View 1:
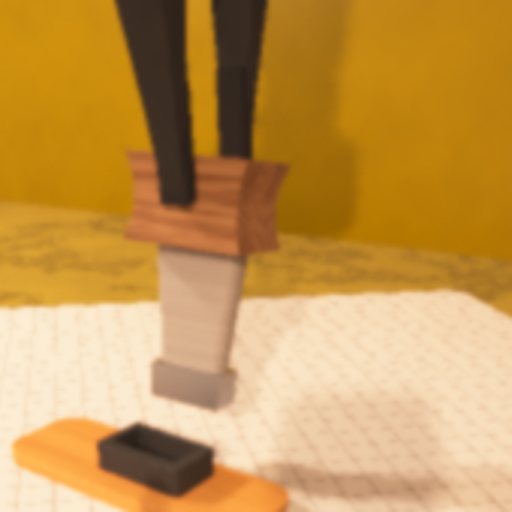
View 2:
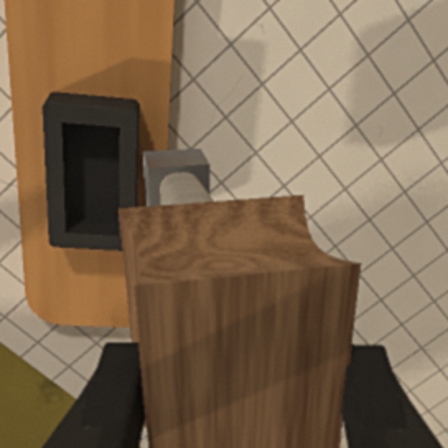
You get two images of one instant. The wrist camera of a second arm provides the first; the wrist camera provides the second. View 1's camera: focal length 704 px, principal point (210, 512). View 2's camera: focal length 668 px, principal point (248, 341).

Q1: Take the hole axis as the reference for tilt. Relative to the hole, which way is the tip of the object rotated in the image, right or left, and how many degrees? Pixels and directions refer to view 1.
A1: Left, 4 degrees

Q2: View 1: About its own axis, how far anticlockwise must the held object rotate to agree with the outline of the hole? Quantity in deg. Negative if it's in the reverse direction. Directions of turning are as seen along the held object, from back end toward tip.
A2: -6

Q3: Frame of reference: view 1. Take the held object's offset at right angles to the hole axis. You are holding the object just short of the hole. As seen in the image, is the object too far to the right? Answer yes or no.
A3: Yes

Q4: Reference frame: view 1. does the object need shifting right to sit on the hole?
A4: no

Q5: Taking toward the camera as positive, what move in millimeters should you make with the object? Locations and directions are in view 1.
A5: 15.0 mm

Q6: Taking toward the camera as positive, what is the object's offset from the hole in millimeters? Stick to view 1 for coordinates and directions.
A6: -15.0 mm

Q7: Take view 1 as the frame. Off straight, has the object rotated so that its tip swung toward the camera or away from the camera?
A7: Toward the camera

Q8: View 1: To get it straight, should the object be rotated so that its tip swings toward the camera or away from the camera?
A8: Away from the camera
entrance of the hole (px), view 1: (155, 444)
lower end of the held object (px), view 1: (192, 400)
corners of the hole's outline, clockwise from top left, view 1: (112, 440), (137, 427), (198, 448), (174, 462)
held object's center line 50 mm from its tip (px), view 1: (202, 251)
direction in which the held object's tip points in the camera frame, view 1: [-0.08, 0.89, 0.44]
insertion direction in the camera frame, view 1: [-0.01, 0.85, 0.53]
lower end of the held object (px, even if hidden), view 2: (173, 205)
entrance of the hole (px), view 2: (91, 182)
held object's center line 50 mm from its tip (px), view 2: (213, 309)
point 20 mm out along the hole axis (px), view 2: (84, 212)
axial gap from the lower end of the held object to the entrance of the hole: 9.9 mm
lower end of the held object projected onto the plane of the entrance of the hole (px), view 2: (173, 191)
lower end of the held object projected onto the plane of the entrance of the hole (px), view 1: (192, 425)

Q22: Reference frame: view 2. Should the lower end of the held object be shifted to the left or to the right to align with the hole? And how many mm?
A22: left, 20.1 mm

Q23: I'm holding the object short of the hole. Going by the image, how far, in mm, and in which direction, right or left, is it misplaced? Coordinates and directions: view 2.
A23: 20.1 mm, right

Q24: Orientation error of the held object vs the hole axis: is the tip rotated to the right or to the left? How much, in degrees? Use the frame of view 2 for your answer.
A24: left, 7°

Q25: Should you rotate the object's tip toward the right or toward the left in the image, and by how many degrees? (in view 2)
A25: Toward the right, 7°
